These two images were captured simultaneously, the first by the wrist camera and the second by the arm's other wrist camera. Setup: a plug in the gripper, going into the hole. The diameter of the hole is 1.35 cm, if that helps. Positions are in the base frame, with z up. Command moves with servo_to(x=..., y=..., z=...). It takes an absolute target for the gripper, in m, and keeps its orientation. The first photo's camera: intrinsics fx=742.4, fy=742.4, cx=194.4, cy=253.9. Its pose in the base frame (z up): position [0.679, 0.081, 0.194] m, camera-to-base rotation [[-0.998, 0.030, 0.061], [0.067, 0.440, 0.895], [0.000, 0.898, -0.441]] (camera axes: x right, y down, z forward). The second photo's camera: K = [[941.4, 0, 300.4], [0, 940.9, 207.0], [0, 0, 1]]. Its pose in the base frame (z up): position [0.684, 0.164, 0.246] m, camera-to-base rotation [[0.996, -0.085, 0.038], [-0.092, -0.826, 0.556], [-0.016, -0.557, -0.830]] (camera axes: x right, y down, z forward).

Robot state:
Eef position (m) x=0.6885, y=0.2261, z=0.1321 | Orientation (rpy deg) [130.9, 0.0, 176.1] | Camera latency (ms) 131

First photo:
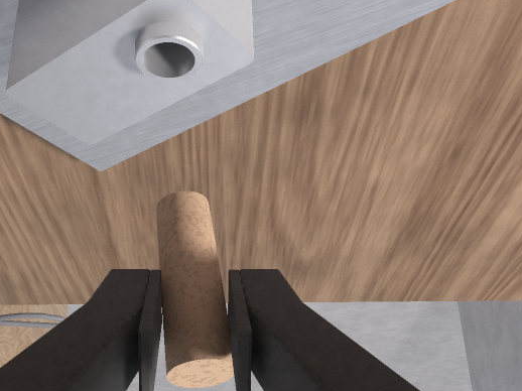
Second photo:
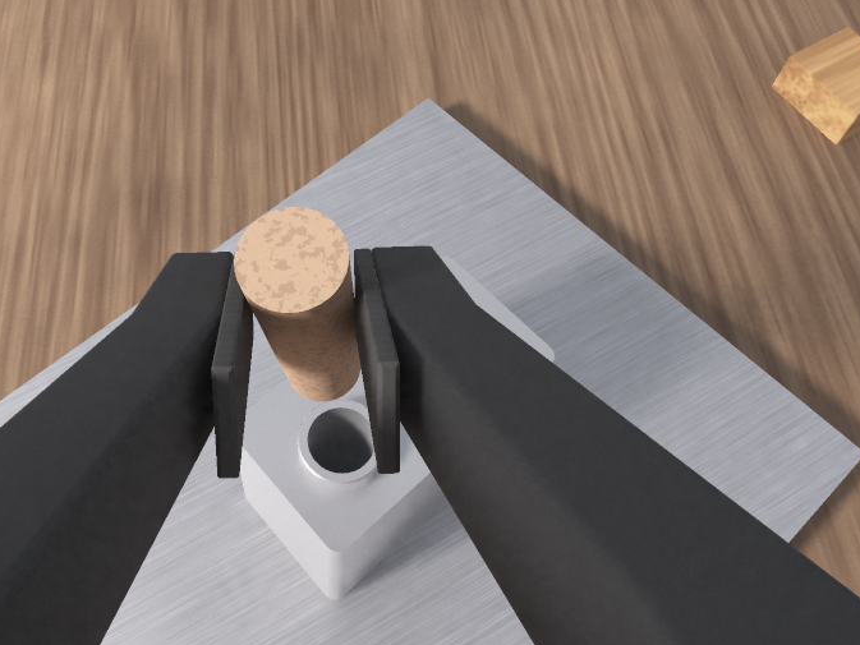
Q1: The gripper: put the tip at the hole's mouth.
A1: servo_to(x=0.6927, y=0.2302, z=0.0865)
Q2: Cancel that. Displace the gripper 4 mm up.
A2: servo_to(x=0.6885, y=0.2261, z=0.1361)
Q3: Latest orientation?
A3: [130.9, 0.0, 176.1]
